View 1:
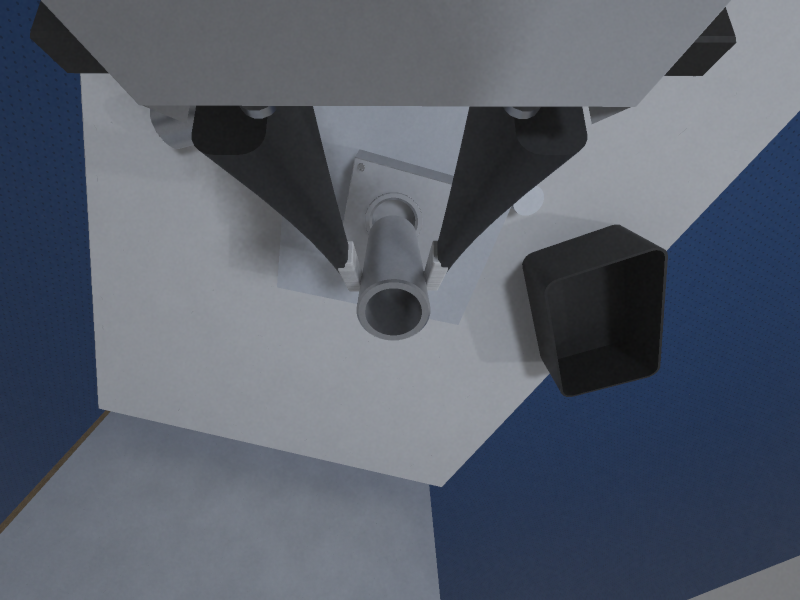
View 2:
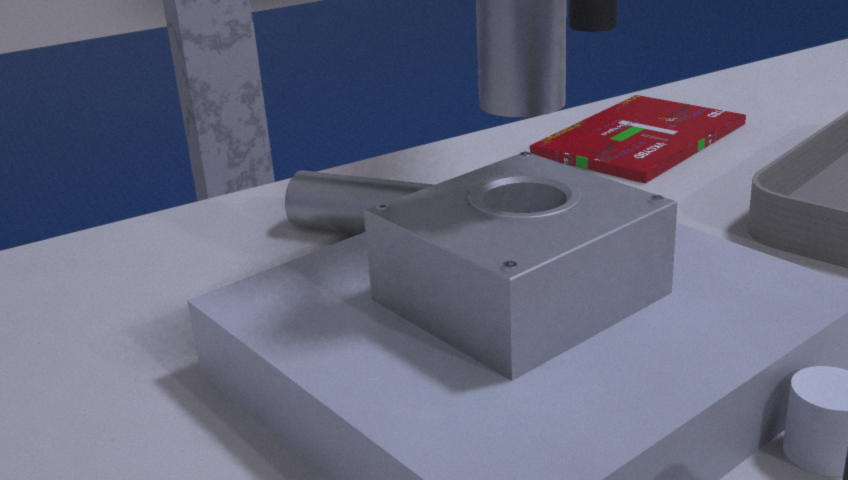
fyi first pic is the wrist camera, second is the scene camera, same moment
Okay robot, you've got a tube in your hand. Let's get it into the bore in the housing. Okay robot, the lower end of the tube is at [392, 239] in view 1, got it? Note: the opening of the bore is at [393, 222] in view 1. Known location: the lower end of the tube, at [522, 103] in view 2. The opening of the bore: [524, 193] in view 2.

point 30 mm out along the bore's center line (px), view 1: [393, 236]
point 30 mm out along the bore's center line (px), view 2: [523, 120]
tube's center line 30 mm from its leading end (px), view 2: [521, 24]
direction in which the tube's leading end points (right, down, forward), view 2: [0.06, 0.90, 0.43]
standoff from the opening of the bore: 0.0365 m
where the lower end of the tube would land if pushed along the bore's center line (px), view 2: [523, 192]
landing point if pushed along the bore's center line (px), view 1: [392, 221]
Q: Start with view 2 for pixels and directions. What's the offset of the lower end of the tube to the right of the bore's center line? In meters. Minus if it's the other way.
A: -0.0003
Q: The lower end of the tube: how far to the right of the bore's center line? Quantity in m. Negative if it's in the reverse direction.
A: -0.0003
